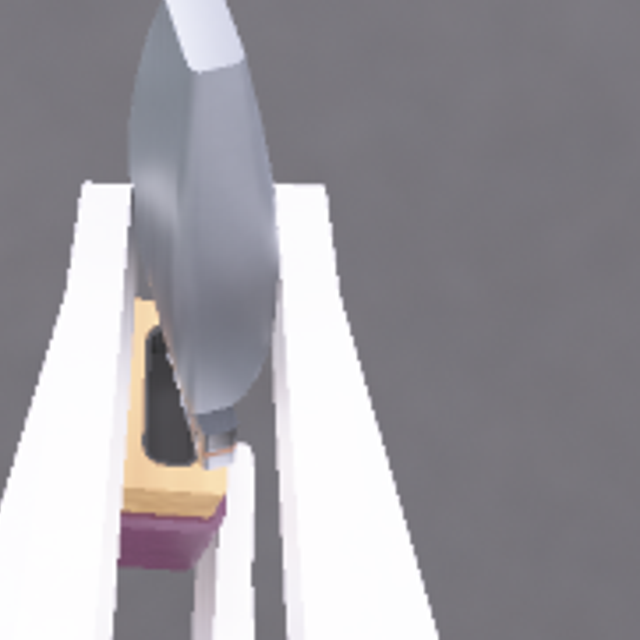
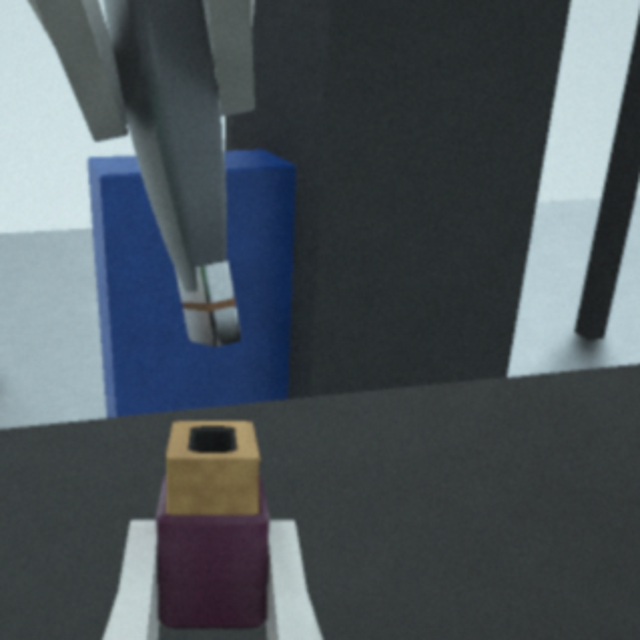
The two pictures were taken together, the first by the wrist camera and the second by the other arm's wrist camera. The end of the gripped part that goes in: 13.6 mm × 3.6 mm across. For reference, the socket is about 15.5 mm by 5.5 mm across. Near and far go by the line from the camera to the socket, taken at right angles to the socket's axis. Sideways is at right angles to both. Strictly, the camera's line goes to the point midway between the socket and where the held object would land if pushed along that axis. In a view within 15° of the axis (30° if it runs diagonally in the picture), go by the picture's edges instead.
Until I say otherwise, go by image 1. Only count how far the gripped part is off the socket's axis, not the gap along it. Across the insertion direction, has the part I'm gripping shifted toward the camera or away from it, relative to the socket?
It has shifted toward the camera.

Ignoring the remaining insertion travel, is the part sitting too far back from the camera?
No.

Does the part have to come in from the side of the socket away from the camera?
No

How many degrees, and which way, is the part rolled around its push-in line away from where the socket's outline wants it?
16° counterclockwise.

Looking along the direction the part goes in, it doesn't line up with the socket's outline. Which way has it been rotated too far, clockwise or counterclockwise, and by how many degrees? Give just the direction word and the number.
counterclockwise 16

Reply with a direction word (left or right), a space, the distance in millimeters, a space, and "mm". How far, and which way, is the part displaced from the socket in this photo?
right 3.2 mm

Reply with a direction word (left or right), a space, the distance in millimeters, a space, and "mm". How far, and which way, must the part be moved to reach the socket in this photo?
left 3.2 mm

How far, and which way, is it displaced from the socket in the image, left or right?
3.2 mm right

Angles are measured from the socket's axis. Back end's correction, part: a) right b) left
a

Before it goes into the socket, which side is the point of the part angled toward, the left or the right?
It's angled toward the right.

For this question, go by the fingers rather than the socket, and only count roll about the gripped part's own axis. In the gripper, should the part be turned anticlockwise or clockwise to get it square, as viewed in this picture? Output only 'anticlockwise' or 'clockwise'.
clockwise

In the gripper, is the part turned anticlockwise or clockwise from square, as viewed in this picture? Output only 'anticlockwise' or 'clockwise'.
anticlockwise
